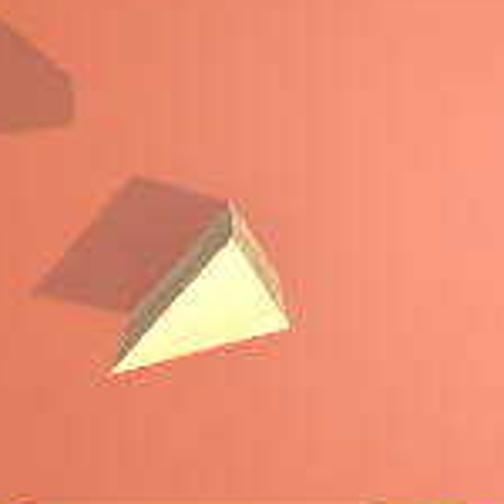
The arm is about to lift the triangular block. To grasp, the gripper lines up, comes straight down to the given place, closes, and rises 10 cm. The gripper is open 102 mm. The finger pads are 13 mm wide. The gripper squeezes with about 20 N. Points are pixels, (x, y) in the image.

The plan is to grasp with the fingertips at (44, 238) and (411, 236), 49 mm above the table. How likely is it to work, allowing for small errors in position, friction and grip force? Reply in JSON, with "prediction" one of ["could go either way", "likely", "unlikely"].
{"prediction": "unlikely"}
